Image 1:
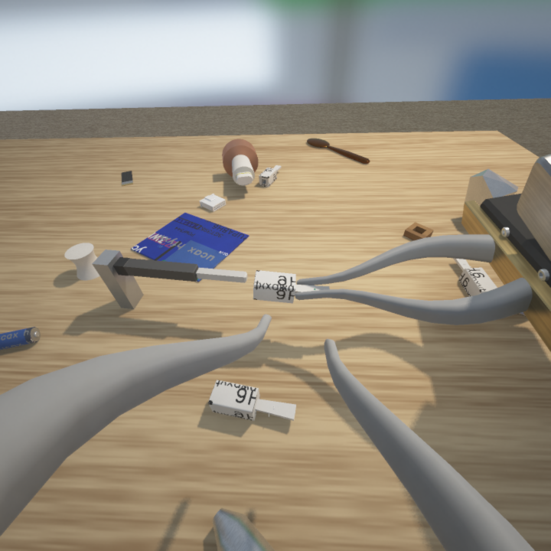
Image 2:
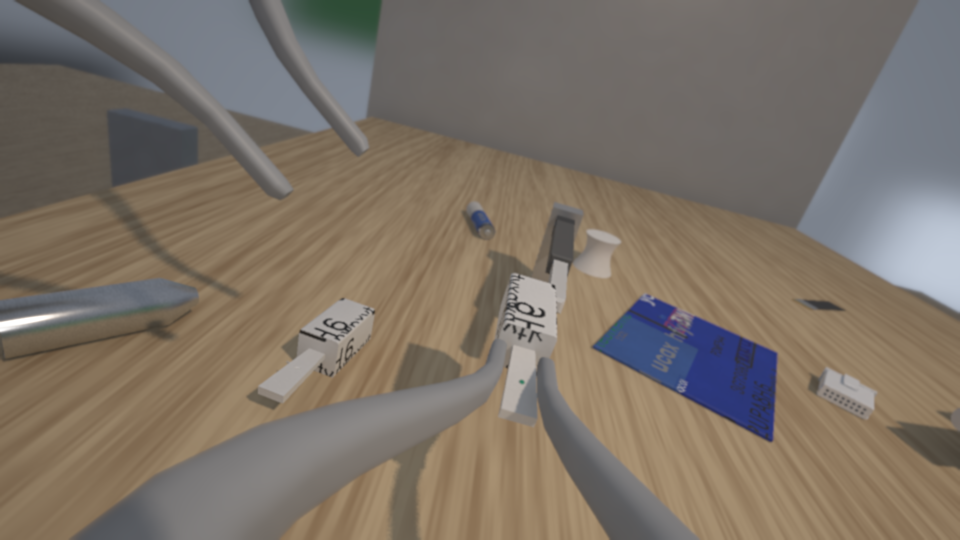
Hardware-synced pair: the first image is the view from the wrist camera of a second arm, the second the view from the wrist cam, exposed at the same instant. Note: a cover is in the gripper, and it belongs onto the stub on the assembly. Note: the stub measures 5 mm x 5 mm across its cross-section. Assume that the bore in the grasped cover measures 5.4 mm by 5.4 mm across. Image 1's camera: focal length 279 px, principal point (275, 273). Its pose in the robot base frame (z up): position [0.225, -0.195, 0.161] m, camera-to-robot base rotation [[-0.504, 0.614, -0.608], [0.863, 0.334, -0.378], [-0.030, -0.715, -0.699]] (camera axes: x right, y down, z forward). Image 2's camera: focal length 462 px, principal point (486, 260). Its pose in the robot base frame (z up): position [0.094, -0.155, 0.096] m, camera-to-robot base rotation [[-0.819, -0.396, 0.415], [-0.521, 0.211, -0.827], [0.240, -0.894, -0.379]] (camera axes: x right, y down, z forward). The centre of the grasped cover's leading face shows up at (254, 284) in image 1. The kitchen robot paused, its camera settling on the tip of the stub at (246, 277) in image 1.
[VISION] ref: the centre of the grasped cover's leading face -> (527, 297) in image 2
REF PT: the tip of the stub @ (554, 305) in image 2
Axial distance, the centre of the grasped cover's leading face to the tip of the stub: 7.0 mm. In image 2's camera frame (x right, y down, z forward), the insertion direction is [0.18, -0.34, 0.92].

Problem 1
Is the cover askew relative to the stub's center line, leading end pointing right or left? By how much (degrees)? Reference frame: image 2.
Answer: Left, 4 degrees
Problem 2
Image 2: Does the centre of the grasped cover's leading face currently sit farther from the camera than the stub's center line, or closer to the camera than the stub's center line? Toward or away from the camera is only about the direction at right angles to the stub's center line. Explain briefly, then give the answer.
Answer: Image 2: leading end at (527, 297), stub at (554, 305)
Image 1: leading end at (254, 284), stub at (246, 277)
Let g be the gap along the axis, d the offset away from image 2's camera, and s the offset to the right in image 2
s ≈ -8.1 mm
In image 2 it looks -1.4 mm out along the axis: 0.43 g + 0.9 d + 0.06 s = -1.4
In image 1 it looks 4.9 mm out along the axis: 0.97 g + 0.18 d + 0.14 s = 4.9
Solving: g = 7.0 mm, d = -4.4 mm
Answer: Closer
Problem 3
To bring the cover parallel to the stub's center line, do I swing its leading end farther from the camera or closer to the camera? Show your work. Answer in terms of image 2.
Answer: If it were straight, the cover would be seen about 25° from end-on
It's seen about 32° from end-on
Its back end leans 32 - 25 = 7° farther from the camera, so its leading end points closer to the camera
Answer: Farther
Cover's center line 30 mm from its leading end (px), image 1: (304, 289)
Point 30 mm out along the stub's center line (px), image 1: (294, 281)
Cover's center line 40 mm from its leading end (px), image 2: (519, 400)
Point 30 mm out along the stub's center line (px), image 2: (548, 360)
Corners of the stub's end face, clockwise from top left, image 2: (551, 299), (561, 303), (558, 311), (548, 308)
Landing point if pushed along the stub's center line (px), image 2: (529, 287)
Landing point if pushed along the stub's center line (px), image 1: (243, 283)
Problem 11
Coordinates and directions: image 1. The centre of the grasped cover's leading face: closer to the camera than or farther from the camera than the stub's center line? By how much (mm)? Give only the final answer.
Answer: Closer, 8.3 mm
